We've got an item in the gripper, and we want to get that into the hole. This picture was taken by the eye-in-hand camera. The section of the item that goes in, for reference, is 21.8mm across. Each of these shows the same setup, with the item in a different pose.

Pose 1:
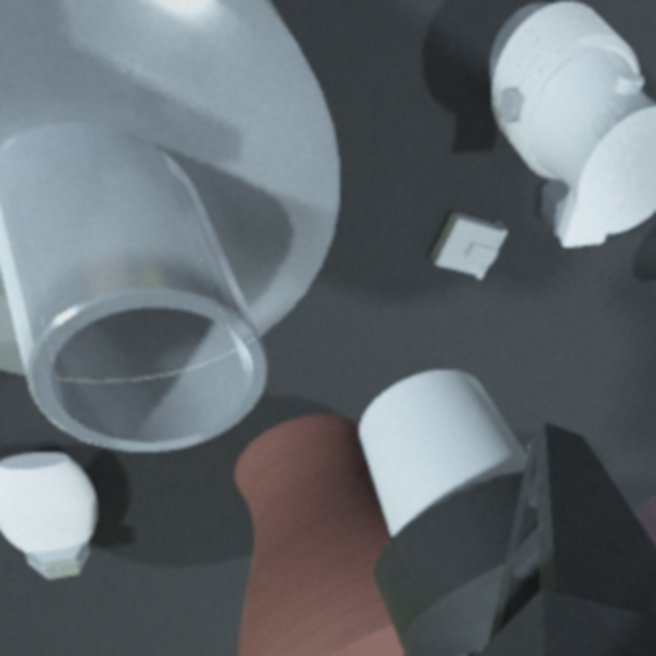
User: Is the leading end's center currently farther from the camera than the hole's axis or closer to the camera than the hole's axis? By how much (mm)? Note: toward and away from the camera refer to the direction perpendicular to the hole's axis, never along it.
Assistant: 14.7 mm farther
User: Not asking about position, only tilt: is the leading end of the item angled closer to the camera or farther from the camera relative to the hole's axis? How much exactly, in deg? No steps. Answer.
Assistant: 4° closer

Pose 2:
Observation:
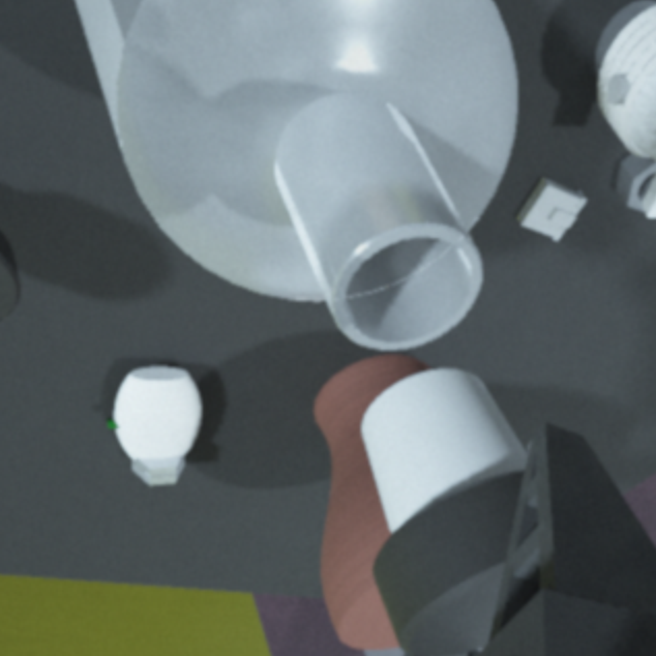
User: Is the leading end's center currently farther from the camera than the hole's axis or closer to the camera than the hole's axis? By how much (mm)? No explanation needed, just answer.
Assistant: 4.2 mm closer
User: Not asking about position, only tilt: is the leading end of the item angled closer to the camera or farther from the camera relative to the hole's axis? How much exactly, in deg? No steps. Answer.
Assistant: 0°

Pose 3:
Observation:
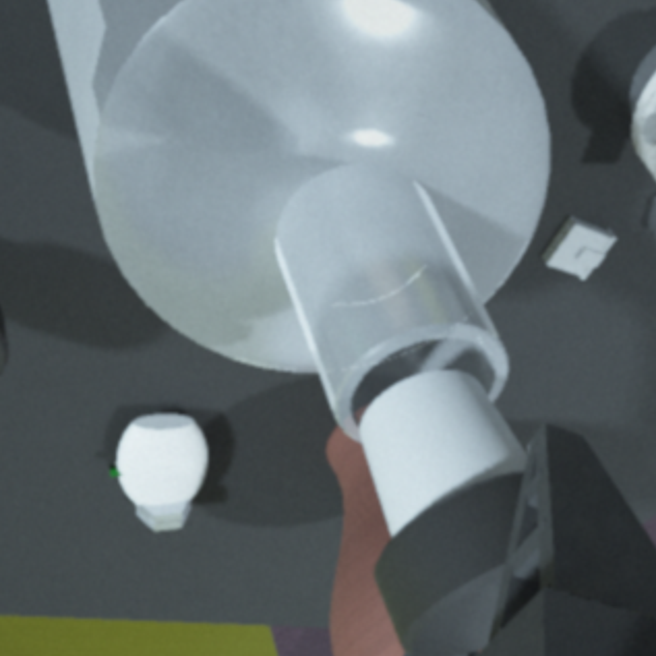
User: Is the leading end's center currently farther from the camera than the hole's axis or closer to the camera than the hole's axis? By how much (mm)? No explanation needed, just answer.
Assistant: 2.1 mm farther
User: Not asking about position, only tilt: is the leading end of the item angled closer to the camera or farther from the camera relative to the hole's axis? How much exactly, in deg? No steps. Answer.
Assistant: 1° closer

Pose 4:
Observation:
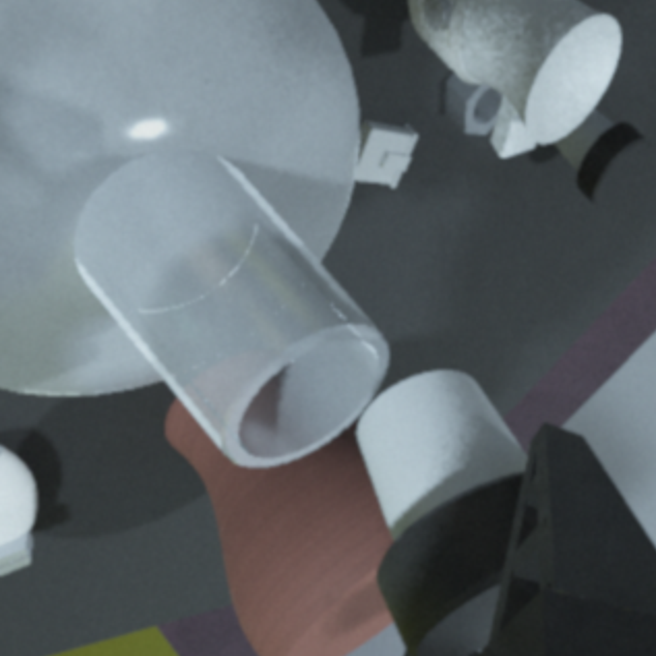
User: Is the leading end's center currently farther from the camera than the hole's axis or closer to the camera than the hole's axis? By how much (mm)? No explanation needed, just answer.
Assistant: 8.0 mm farther
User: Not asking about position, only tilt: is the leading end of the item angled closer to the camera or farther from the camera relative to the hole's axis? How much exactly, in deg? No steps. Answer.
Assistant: 11° farther

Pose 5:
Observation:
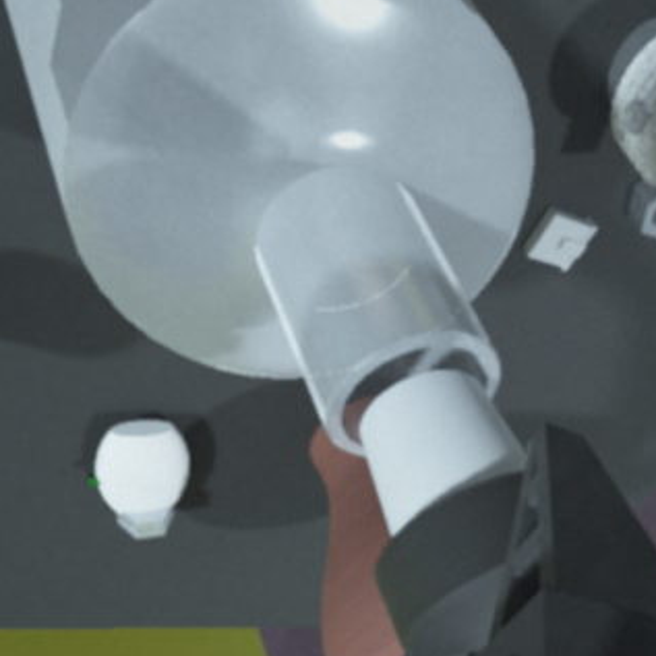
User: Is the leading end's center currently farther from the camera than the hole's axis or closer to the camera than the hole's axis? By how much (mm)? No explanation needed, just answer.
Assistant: 3.5 mm farther
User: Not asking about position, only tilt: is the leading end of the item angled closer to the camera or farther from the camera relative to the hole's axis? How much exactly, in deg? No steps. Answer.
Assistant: 0°

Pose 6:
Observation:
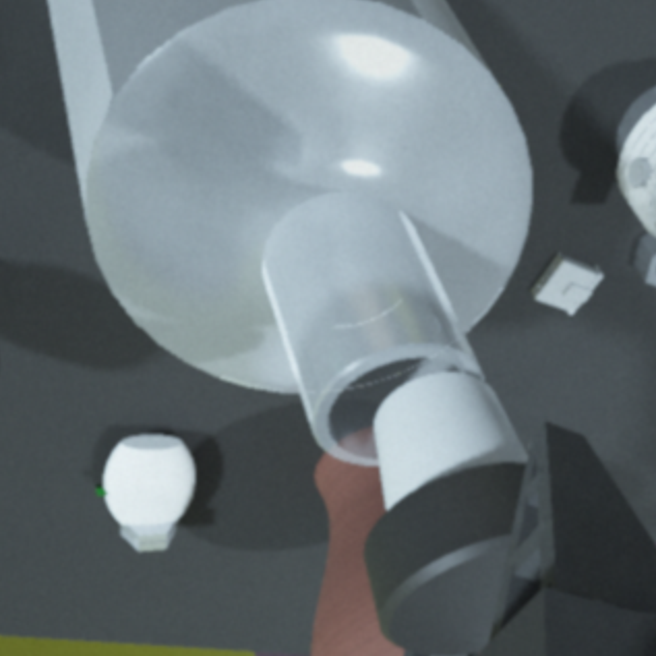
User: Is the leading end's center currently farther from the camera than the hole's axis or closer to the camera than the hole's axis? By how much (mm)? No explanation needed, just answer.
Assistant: 2.8 mm farther
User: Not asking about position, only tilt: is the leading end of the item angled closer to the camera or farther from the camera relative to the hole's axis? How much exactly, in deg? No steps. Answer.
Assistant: 5° farther

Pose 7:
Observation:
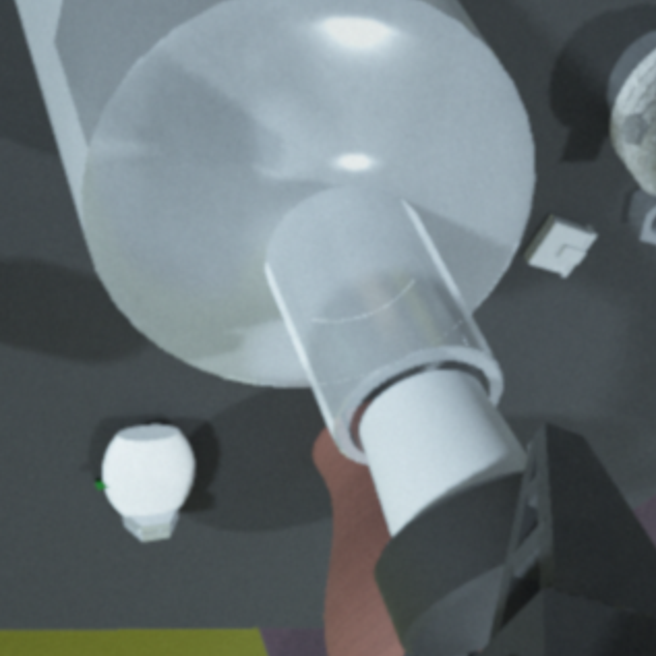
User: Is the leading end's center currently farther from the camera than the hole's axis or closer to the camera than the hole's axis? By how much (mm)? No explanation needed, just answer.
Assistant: 0.0 mm
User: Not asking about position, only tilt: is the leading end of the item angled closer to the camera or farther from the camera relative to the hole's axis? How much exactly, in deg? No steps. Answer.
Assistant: 0°

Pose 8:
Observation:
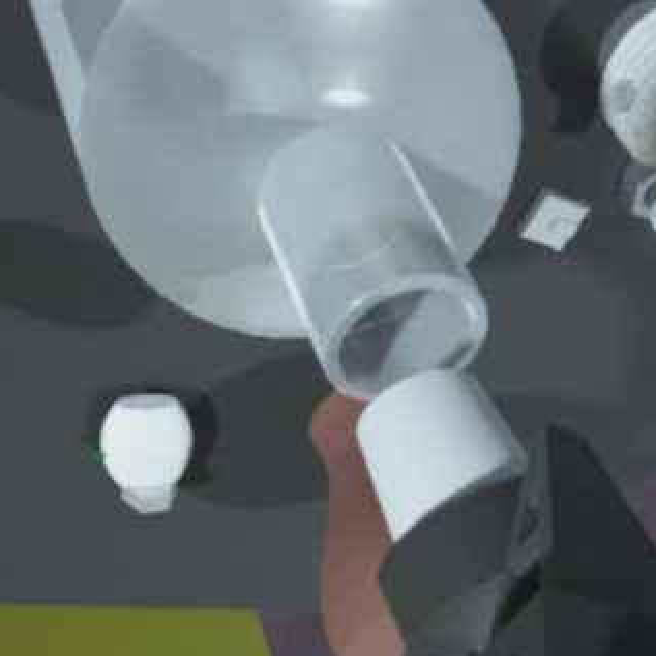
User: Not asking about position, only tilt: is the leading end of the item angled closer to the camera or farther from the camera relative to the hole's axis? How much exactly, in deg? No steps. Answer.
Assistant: 2° closer
